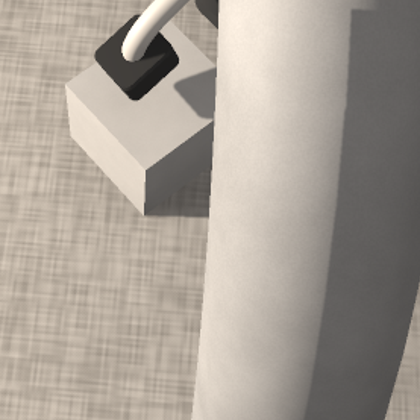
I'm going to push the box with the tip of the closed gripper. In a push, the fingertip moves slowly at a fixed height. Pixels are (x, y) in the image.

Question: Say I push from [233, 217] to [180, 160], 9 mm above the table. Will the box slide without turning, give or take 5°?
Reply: Yes.
